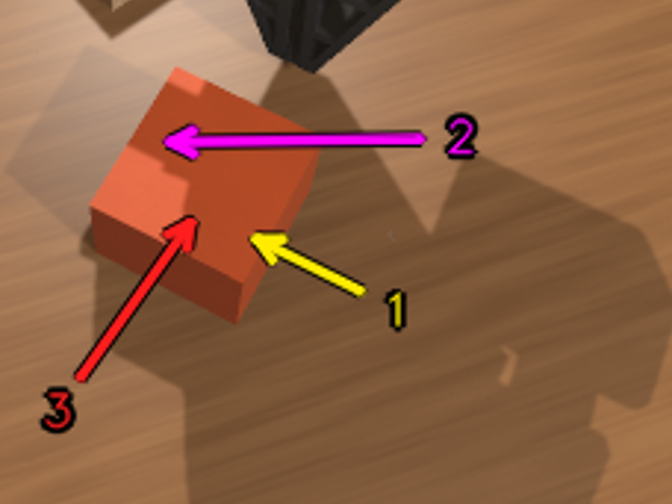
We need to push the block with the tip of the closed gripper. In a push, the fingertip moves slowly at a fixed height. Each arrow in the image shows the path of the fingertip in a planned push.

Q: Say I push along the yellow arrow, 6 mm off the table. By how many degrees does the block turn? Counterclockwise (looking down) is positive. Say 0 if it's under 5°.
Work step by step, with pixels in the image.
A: The push goes from (360, 291) to (256, 239).
In the image, it goes mostly left.
The center of mass is at (206, 196). Projected to the push's height, it's at (205, 212).
The push's line passes through the center of mass.
Pushing left, through the center of mass, slides it with almost no turn.
Answer: 0
